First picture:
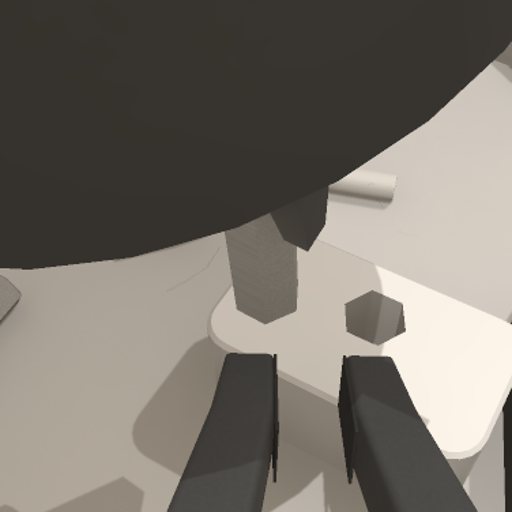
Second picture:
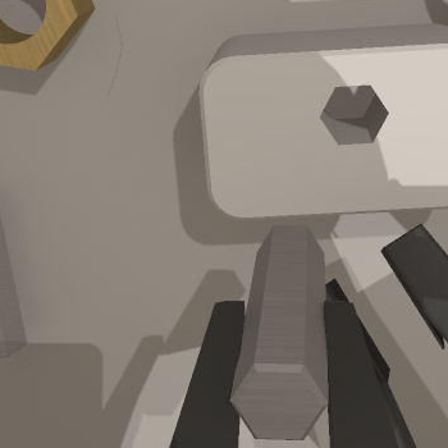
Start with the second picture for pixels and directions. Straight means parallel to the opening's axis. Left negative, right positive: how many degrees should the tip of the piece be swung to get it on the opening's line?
-2°

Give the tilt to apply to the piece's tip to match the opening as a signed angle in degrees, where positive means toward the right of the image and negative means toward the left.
-2°

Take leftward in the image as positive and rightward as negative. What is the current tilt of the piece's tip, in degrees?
-2°

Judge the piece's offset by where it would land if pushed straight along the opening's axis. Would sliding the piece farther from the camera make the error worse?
Yes

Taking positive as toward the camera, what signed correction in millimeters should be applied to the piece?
+20.5 mm

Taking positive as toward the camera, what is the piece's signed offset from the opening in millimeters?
-20.5 mm

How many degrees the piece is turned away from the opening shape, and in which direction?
4° clockwise

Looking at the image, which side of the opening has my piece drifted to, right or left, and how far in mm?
Left, 18.3 mm
